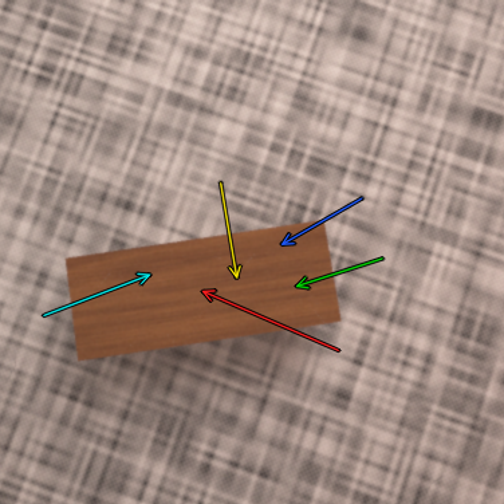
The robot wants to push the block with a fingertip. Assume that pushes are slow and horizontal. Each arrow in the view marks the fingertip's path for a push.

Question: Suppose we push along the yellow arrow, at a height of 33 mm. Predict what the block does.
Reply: It slides, and turns clockwise by about 25° (seen from above).
